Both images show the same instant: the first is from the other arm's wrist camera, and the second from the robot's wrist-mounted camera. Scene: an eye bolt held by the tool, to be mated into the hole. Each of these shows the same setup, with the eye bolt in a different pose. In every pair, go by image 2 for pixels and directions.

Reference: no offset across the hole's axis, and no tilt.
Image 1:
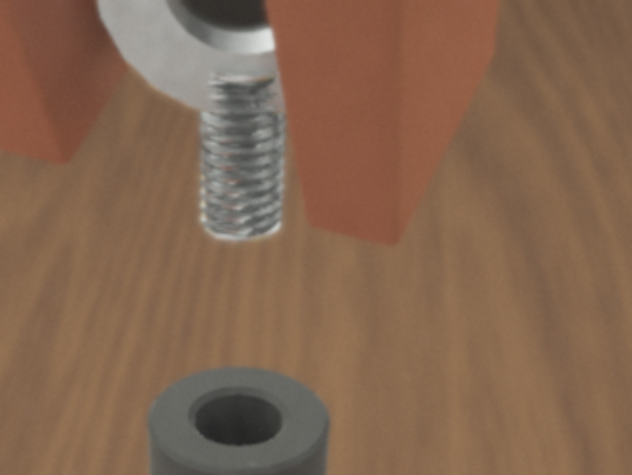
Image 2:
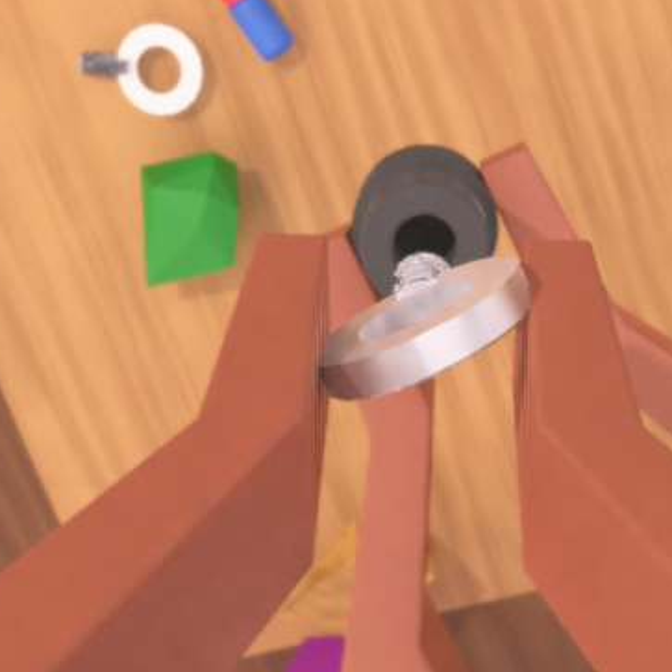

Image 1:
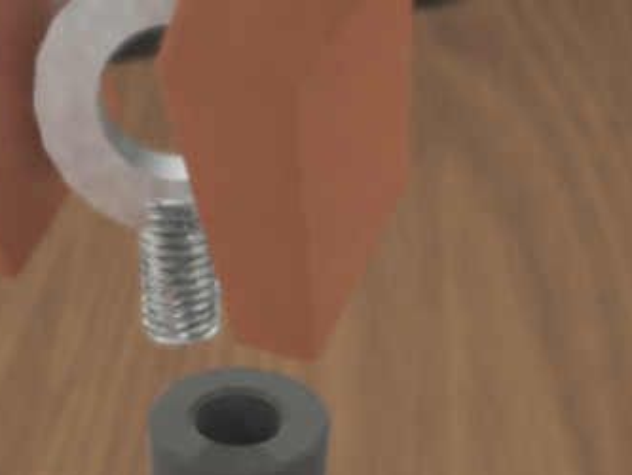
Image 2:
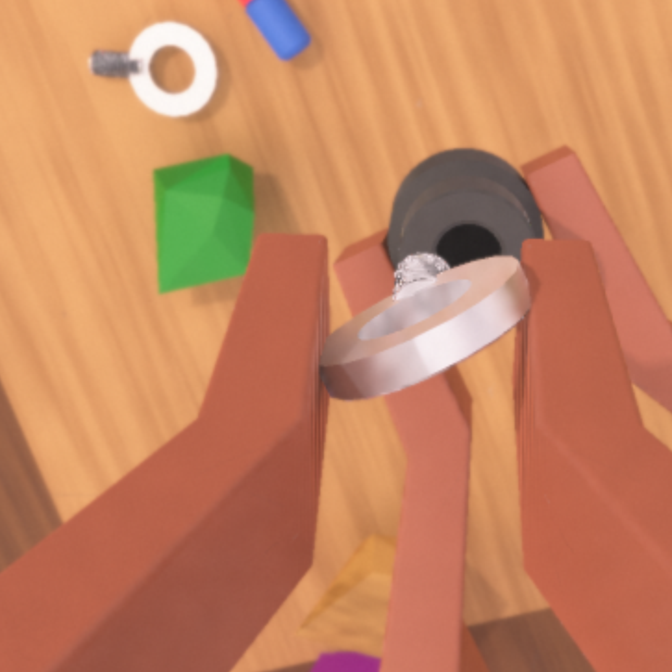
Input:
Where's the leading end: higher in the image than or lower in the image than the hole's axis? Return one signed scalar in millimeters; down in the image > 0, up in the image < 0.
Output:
1
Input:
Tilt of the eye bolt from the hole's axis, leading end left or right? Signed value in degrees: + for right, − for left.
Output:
0
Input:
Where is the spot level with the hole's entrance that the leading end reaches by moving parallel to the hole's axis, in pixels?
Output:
[424, 264]

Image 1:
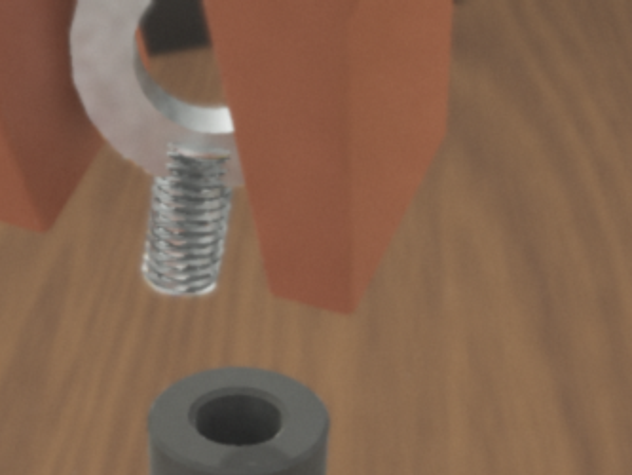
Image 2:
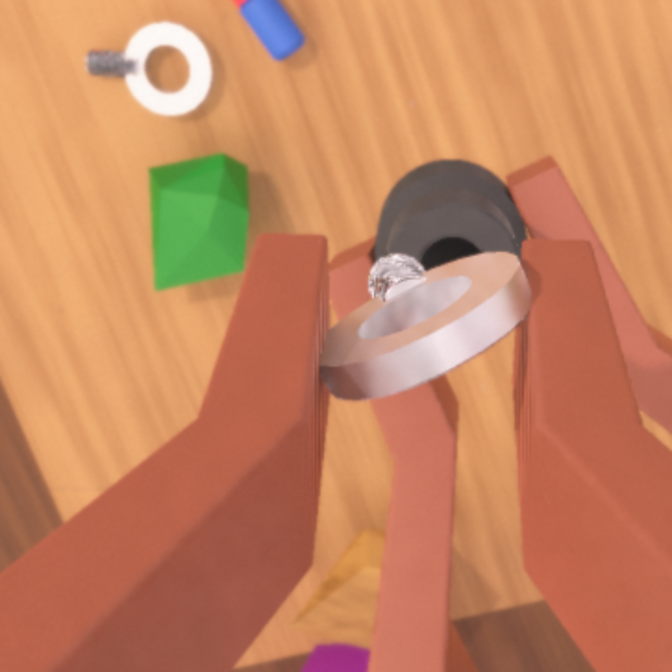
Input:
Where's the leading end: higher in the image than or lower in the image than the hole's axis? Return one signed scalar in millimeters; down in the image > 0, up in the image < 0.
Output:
-1
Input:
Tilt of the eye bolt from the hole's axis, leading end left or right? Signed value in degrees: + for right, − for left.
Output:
-8
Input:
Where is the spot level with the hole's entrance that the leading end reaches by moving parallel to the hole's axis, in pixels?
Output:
[399, 259]

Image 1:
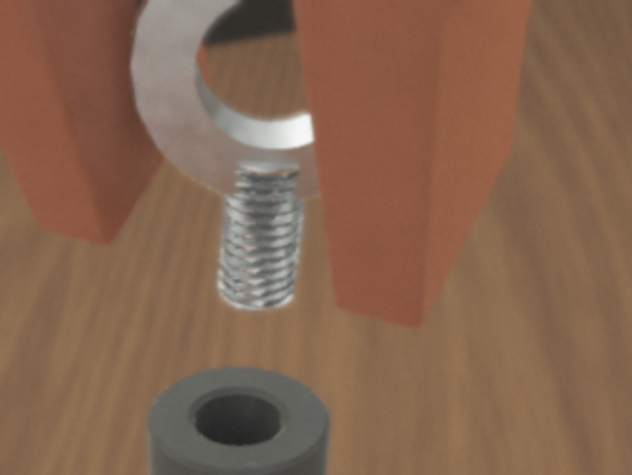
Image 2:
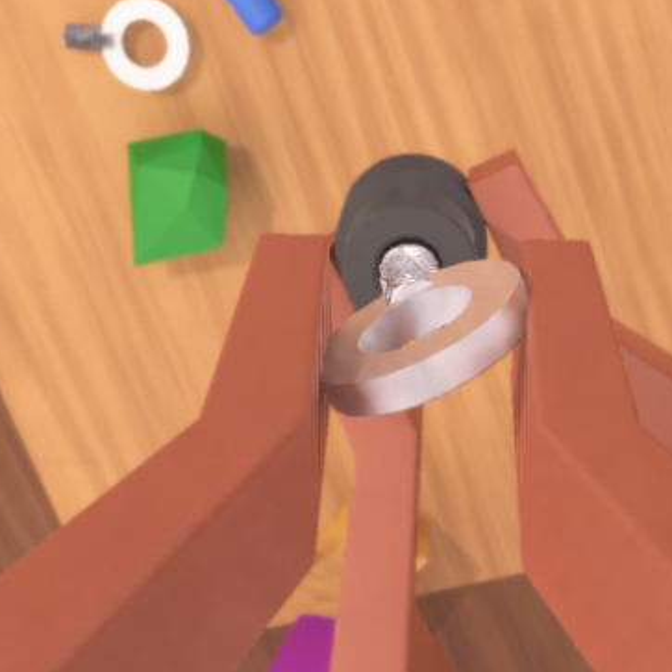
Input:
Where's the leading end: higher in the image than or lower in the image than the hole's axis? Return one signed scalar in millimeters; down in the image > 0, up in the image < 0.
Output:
-3
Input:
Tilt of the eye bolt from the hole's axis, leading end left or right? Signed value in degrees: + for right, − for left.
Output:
-5
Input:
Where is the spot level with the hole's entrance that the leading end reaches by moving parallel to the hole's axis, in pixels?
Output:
[410, 247]

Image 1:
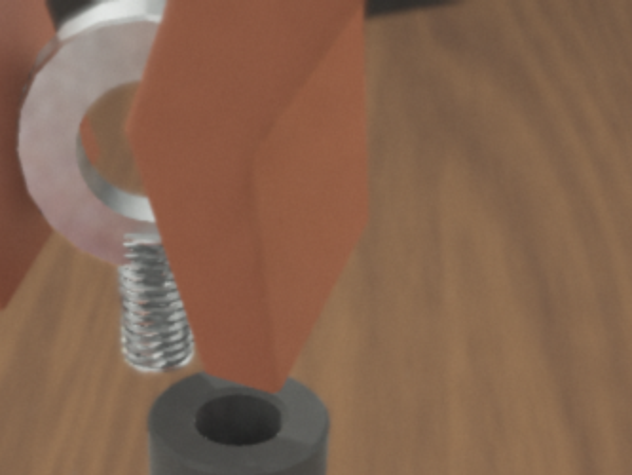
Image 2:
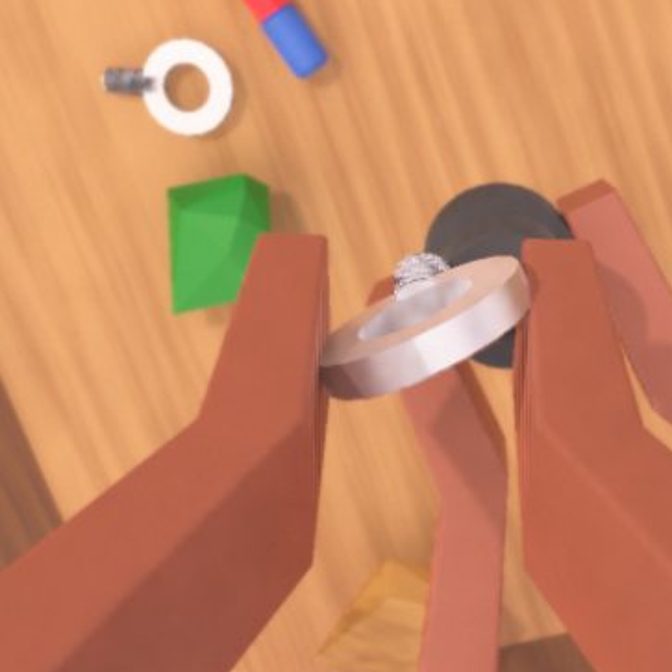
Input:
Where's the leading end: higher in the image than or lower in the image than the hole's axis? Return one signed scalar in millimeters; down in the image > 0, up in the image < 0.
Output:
-3
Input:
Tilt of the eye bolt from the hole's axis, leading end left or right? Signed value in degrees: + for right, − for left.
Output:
0
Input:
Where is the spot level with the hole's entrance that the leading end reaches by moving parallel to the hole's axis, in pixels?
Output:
[424, 276]
